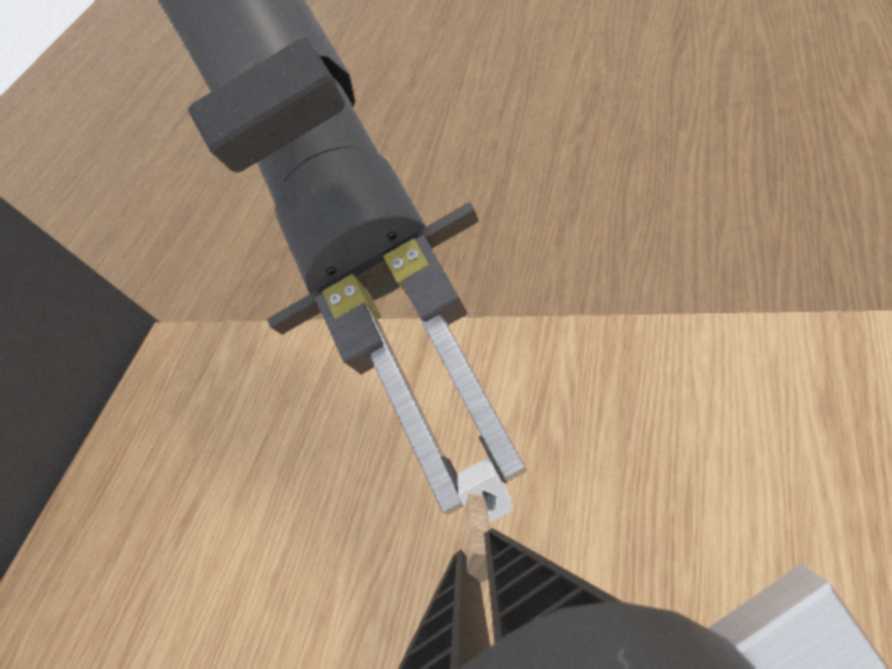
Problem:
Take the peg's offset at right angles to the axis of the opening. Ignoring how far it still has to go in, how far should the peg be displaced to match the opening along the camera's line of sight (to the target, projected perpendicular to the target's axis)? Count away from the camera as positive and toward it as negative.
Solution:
+6.1 mm
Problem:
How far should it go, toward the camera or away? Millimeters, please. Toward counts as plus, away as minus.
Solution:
-6.1 mm
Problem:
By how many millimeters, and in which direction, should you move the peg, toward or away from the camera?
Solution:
6.1 mm away from the camera
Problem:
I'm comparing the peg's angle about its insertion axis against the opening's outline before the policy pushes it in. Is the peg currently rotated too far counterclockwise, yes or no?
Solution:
Yes.
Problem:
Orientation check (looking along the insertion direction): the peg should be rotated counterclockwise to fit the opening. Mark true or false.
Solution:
False
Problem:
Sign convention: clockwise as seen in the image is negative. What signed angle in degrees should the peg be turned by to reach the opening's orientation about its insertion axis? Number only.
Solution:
-26
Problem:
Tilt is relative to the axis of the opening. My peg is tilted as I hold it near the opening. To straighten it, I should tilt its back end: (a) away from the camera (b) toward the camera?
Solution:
a
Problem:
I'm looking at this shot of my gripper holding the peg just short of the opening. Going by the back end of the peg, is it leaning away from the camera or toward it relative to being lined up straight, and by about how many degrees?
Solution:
Toward the camera, 6°
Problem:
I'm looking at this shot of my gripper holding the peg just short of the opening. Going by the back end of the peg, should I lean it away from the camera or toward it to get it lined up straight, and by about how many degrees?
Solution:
Away from the camera, 6°
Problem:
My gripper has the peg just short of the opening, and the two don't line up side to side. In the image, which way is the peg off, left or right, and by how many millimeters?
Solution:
Left, 3.8 mm
